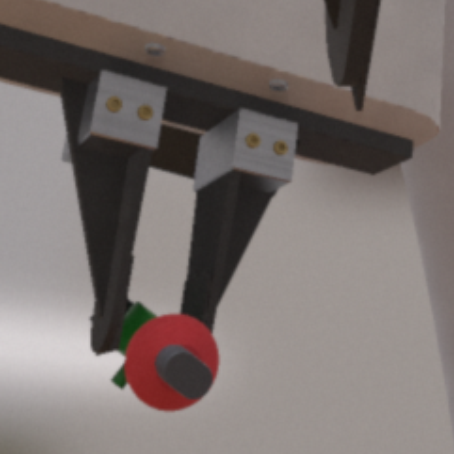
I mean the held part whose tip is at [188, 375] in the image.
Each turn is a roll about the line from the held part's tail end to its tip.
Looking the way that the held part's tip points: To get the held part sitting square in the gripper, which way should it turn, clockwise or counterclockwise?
Clockwise
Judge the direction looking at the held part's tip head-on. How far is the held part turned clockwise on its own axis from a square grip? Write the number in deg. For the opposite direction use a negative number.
26.3
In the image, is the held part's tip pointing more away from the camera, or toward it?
Toward
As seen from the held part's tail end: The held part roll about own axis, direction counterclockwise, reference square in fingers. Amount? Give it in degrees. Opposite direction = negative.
26.3
